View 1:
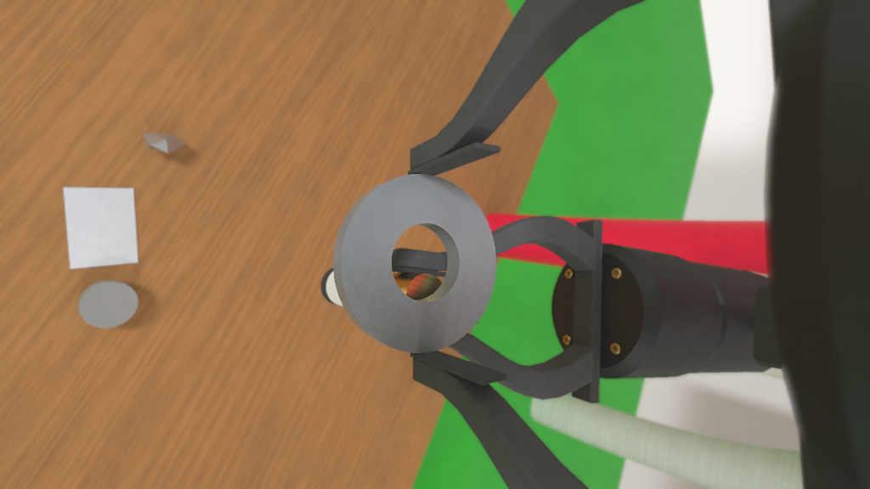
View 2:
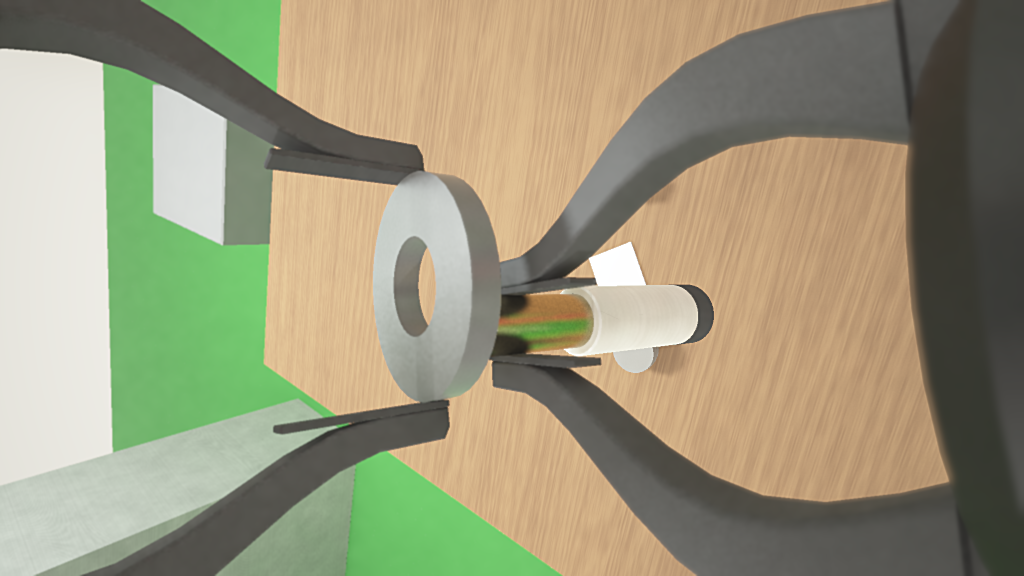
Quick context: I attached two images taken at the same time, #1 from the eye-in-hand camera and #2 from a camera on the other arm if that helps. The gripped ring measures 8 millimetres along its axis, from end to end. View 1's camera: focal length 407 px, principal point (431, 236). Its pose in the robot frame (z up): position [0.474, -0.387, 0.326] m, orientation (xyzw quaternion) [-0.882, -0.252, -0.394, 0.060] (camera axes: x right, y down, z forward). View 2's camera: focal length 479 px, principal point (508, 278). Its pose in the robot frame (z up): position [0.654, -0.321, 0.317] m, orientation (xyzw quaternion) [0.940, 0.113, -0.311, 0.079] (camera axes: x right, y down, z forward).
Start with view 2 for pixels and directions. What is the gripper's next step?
Move the gripped ring 11.0 mm toward the bottom of the picture and 7.8 mm nearer to the camera. Then guide it straight on.
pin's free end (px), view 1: (426, 296)
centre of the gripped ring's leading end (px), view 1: (416, 262)
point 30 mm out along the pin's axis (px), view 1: (478, 302)
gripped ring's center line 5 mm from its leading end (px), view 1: (423, 262)
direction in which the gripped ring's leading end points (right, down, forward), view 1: [-0.52, 0.05, 0.86]
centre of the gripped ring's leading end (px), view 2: (439, 286)
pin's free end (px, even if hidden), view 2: (467, 327)
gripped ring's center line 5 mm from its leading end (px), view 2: (422, 286)
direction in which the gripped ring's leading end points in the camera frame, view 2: [0.81, -0.01, 0.58]
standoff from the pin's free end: 3.6 mm
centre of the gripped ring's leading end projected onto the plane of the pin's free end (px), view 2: (451, 286)
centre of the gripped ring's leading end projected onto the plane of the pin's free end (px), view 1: (411, 262)
